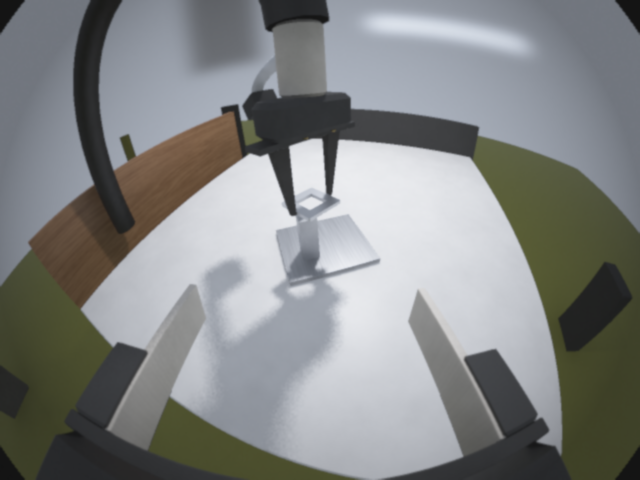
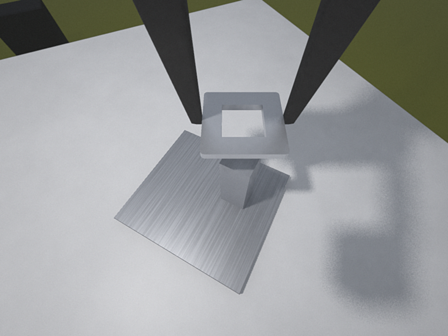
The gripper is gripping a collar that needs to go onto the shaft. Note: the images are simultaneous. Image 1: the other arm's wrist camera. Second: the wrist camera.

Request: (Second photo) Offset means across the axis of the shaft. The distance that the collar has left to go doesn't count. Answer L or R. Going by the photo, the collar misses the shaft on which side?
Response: L
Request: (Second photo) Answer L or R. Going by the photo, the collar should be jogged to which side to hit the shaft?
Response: R
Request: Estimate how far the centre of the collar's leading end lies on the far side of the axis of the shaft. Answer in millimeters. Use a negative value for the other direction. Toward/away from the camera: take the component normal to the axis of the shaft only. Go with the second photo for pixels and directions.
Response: 10.2
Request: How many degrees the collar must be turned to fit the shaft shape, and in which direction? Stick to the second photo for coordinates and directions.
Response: 28° clockwise
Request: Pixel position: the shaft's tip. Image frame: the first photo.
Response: (305, 215)
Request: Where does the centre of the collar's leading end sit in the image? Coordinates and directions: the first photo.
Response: (310, 204)
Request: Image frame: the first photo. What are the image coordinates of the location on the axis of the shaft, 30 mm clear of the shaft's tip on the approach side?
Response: (303, 193)
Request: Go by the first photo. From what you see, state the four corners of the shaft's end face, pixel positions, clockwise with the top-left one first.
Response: (295, 212), (312, 209), (317, 218), (298, 222)
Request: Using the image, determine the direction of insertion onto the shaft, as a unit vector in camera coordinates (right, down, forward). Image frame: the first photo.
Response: [0.05, 0.76, 0.64]
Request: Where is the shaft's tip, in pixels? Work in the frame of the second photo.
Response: (241, 157)
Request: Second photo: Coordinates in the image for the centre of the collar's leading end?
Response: (242, 125)
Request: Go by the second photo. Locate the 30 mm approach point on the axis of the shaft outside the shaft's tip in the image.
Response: (245, 125)
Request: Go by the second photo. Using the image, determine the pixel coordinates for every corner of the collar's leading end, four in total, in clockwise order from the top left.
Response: (204, 97), (277, 97), (288, 158), (200, 158)
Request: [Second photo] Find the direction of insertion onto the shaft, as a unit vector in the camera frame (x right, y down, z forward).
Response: [0.00, 0.49, 0.87]
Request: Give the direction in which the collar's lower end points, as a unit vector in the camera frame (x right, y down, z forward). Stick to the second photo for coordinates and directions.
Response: [0.00, 0.49, 0.87]
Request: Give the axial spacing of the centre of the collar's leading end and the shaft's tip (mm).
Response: 18.8
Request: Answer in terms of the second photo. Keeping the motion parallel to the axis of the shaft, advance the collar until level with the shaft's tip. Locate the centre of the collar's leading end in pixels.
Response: (240, 144)
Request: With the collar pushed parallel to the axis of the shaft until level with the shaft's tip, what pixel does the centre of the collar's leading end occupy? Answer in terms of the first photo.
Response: (312, 218)
